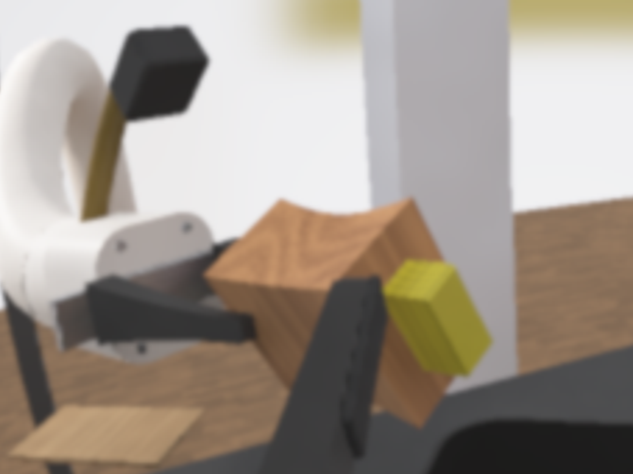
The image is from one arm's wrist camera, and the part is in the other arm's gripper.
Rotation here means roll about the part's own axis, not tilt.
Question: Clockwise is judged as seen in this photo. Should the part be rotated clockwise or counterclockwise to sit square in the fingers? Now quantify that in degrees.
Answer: Clockwise, 27°
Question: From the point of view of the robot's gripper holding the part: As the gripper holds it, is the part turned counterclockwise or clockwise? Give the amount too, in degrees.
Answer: Clockwise, 27°
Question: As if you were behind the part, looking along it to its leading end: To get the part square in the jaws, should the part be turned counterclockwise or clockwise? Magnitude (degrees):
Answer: Counterclockwise, 27°
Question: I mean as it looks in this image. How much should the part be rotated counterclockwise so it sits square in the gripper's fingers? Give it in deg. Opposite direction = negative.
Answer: -27
